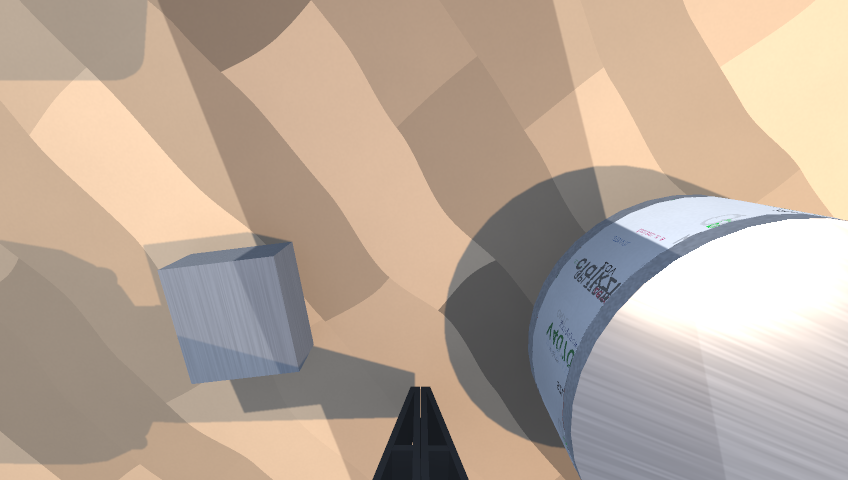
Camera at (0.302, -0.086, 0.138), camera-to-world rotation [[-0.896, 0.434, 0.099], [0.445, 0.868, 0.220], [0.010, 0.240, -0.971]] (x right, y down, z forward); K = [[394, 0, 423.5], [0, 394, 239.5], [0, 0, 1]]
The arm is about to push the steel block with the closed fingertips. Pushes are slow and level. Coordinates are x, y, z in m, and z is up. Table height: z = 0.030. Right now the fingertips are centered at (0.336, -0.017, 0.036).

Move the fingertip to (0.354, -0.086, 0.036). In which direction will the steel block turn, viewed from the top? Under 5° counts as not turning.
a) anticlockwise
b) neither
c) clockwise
a

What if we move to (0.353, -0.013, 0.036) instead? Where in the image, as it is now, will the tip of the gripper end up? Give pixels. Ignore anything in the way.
(373, 440)

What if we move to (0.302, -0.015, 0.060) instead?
(556, 426)

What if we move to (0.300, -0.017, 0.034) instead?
(530, 357)
